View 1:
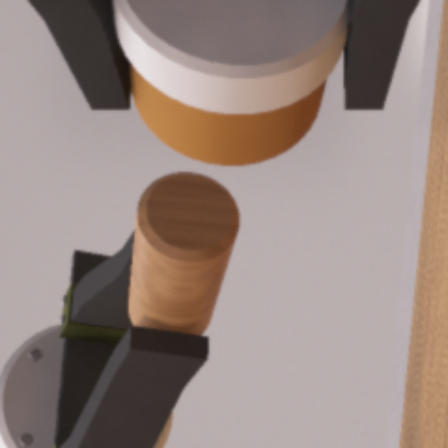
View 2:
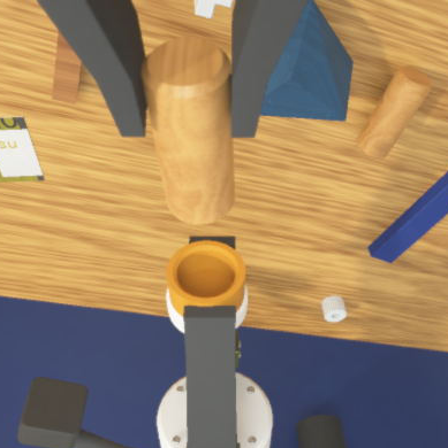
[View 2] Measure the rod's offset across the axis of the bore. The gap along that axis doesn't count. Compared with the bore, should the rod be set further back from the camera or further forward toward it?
Further back

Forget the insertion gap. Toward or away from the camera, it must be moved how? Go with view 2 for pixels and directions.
Away from the camera

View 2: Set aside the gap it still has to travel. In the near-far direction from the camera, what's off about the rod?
It's too near the camera.

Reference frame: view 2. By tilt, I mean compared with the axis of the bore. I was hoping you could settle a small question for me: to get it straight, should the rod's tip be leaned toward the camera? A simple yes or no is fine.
Yes

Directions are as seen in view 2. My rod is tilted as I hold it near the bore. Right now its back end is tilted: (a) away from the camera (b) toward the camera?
b

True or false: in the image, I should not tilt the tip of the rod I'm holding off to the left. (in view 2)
False

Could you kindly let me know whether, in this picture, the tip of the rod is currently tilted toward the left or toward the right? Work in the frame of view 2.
The tip is tilted toward the right.
